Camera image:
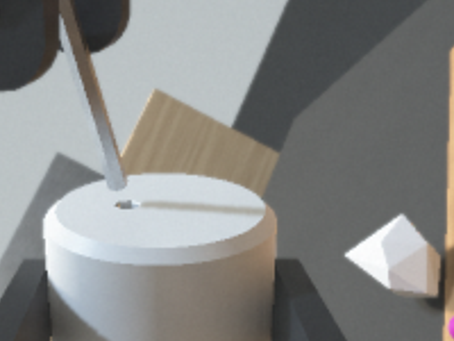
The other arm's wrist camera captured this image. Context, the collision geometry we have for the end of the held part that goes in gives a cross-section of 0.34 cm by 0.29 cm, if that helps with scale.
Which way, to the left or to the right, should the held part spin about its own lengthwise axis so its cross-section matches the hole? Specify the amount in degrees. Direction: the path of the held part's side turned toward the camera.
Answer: Hard to tell from this view: probably between 44° left and 6° right. A closer look or another angle would help.

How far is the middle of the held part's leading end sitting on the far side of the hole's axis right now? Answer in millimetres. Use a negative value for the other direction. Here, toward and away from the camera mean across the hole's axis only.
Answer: 0.4

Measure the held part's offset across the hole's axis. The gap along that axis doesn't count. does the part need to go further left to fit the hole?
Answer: no

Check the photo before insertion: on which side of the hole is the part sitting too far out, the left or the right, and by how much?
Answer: The left, 1.3 mm

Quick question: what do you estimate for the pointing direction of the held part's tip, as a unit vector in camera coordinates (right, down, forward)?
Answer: [0.21, 0.76, 0.61]

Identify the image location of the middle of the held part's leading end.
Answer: (118, 186)

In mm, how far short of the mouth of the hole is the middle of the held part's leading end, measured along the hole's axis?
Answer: 3.1 mm

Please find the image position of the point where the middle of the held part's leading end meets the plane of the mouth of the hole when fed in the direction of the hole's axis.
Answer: (119, 204)

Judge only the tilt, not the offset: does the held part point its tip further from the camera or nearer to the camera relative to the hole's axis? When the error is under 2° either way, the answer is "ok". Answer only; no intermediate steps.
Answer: Further

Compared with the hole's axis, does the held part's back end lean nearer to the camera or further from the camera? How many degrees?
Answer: 17° nearer

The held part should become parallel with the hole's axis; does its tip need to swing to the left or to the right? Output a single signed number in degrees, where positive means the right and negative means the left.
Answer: -13

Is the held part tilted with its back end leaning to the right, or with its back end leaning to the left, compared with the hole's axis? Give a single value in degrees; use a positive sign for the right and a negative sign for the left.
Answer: -13

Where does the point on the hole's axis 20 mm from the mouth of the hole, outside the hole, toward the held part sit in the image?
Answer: (124, 79)

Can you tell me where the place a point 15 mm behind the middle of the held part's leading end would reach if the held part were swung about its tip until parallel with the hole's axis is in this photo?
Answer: (115, 91)

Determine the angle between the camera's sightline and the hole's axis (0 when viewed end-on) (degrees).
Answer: 70

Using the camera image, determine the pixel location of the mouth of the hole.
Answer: (127, 204)

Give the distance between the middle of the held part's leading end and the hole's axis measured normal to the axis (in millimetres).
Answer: 1.4
